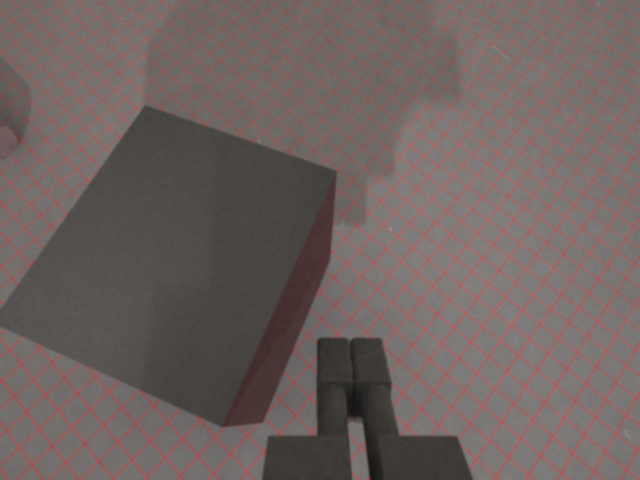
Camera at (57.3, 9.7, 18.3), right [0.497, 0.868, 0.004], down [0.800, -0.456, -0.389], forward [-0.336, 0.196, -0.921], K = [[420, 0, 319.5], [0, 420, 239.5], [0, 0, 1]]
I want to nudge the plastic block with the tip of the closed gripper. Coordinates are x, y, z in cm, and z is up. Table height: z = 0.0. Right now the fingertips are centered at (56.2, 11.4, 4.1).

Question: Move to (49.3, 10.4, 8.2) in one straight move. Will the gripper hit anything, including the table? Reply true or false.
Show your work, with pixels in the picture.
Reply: Path of the gripper's tip: (349, 357) to (203, 142)
Height above the table: 4.1 cm to 8.2 cm
After 1.5 cm, a finger hits the plastic block at (292, 303).
Answer: true

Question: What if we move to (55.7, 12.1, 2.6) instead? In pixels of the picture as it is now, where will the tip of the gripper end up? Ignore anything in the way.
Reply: (354, 341)

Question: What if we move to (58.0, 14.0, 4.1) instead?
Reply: (446, 366)

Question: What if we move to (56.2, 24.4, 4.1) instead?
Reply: (635, 186)

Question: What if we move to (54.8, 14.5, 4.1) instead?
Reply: (404, 277)
